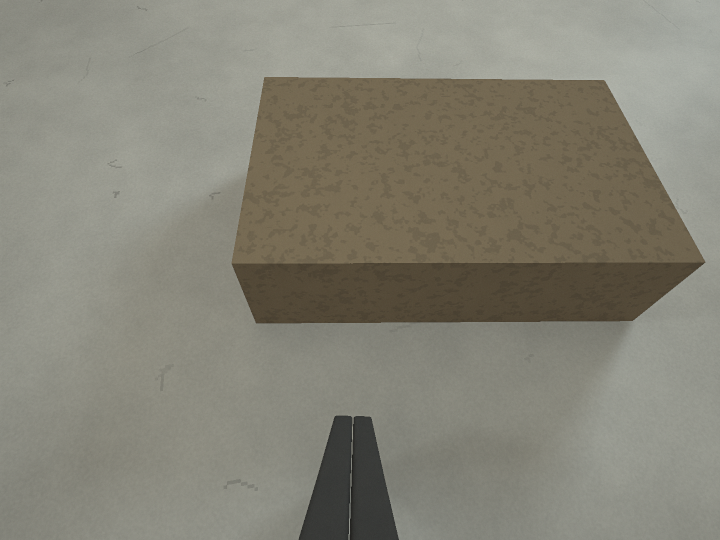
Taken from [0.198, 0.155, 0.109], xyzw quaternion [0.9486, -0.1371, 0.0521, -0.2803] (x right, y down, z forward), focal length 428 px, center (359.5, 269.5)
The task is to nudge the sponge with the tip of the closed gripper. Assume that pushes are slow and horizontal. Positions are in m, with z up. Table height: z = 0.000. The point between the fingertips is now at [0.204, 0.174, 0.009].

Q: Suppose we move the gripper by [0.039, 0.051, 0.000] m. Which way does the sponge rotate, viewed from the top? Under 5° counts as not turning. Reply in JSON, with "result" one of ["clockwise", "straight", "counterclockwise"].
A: {"result": "straight"}
